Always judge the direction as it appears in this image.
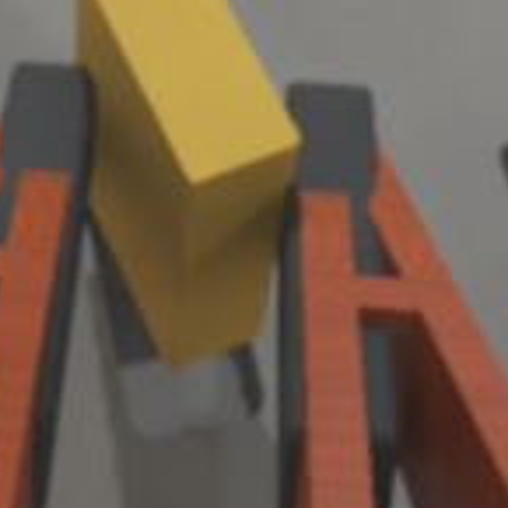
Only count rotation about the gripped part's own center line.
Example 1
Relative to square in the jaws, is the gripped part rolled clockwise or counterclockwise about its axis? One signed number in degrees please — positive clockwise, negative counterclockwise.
-28
